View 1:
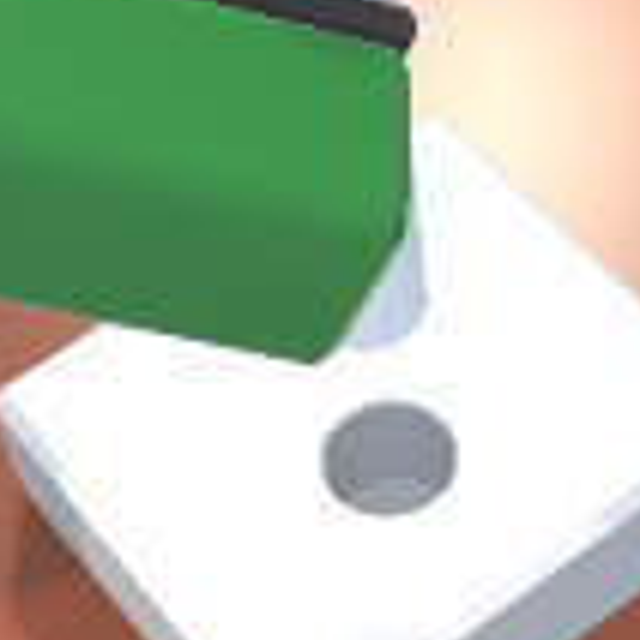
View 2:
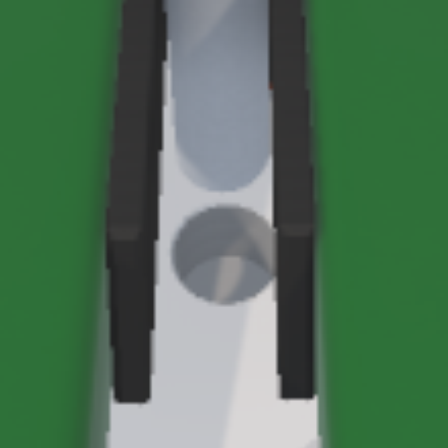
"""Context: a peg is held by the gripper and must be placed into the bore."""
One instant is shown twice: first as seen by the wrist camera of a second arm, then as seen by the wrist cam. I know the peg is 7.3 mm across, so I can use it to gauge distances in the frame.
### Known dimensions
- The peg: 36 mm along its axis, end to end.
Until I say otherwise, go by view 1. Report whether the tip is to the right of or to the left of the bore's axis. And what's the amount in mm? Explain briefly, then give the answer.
Tip at (366, 302), bore at (388, 457)
Gap along the axis ≈ 17.5 mm
Pushed straight in, it lands at (388, 456)
Its miss has a component of 0.8 px to the left
Scale that way ≈ 14.97 px/mm
Offset = 0.8 / 14.97 = 0.1 mm
So: 0.1 mm left
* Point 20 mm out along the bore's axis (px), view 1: (364, 278)
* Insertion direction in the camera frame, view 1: [0.03, 0.51, 0.86]
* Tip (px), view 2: (222, 150)
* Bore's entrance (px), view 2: (226, 252)
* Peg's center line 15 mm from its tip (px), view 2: (218, 49)
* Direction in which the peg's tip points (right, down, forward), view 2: [0.00, 0.63, 0.77]
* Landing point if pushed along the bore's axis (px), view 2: (225, 252)
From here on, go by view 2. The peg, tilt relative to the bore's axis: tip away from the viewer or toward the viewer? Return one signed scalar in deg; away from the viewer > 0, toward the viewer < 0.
0
